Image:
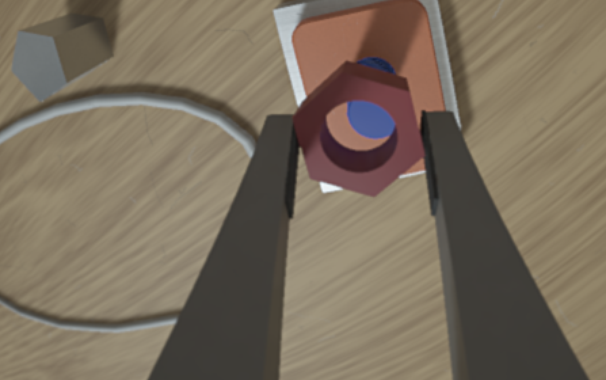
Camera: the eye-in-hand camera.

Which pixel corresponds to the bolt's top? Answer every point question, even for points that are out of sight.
(376, 113)
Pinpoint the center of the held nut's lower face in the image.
(361, 118)
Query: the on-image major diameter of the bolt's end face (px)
54
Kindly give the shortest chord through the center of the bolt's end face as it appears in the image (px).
49
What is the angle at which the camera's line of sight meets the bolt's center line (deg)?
23
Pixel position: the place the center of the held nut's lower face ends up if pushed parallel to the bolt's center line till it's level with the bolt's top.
(360, 100)
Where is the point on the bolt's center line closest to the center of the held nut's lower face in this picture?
(378, 132)
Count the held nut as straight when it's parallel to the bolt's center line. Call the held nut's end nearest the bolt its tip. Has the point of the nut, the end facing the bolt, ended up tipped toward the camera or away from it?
Away from it
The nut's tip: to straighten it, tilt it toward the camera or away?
Toward, by 5°.
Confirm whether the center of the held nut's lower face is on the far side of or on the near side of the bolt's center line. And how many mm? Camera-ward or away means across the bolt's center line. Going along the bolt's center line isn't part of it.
4.0 mm to the near side
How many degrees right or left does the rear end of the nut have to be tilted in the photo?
2° right.
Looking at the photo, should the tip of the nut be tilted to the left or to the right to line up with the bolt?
To the left.
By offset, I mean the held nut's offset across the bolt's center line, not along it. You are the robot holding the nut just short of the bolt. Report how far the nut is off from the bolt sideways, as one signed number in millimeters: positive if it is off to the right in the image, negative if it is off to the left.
-3.9 mm
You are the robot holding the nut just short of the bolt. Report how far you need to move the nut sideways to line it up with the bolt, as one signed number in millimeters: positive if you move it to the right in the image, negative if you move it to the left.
+3.9 mm
